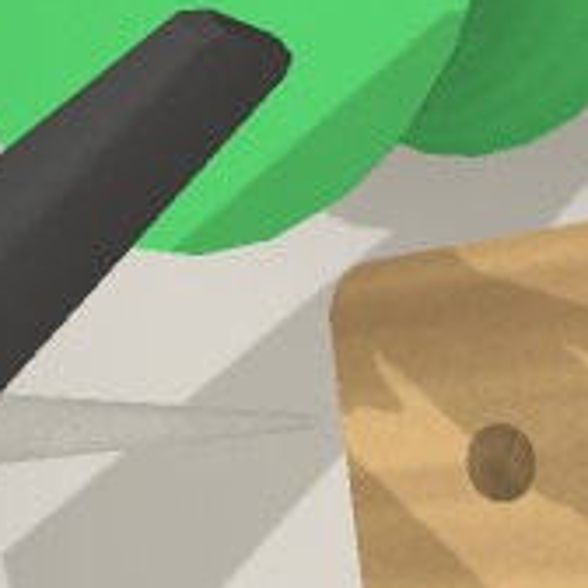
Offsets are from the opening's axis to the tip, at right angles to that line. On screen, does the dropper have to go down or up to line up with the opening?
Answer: Down
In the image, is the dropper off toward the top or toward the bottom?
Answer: Top
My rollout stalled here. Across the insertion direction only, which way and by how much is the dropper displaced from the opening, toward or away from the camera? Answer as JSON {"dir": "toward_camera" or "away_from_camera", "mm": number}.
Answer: {"dir": "away_from_camera", "mm": 7.8}
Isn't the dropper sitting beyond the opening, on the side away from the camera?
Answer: Yes
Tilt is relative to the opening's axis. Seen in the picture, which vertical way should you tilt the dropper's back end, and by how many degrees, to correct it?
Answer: Down, 2°
